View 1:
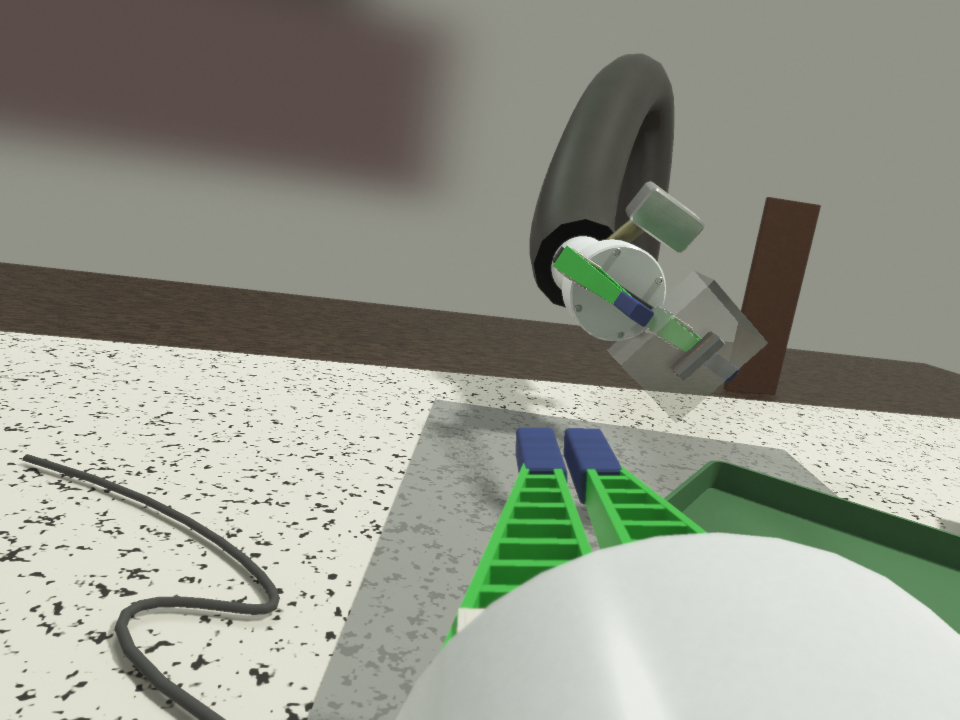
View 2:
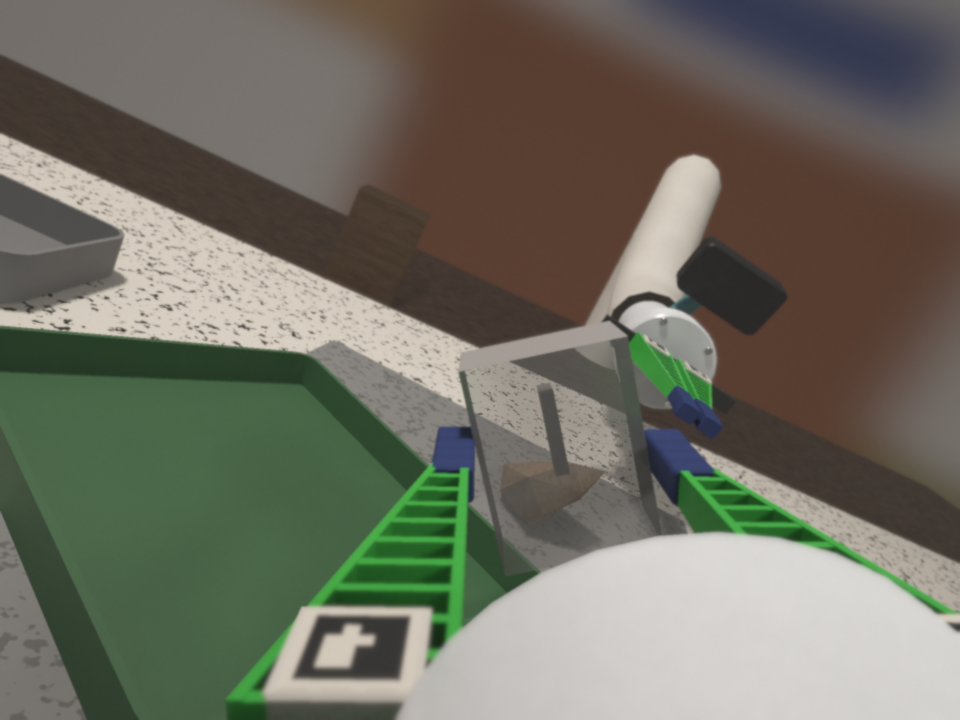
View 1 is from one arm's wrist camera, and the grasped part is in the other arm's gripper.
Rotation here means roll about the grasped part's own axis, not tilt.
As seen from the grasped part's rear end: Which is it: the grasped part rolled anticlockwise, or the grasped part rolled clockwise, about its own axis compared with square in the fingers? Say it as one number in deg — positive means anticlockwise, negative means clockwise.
13.0
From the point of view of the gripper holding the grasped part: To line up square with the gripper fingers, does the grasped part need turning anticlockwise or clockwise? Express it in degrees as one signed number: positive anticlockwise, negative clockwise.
-13.0
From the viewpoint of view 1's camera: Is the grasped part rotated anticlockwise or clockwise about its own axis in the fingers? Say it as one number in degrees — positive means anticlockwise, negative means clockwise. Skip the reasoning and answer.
-13.0
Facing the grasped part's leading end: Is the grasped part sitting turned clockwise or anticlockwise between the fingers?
clockwise
